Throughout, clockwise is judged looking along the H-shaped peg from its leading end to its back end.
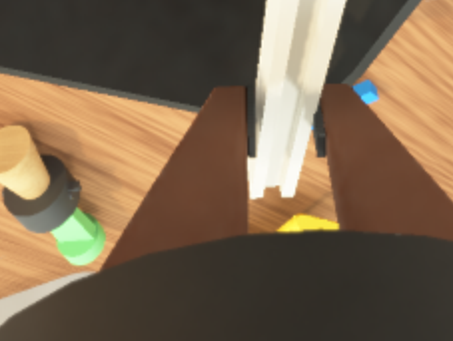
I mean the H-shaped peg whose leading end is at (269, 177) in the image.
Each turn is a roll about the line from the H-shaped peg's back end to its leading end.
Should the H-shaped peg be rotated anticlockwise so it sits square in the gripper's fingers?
Yes
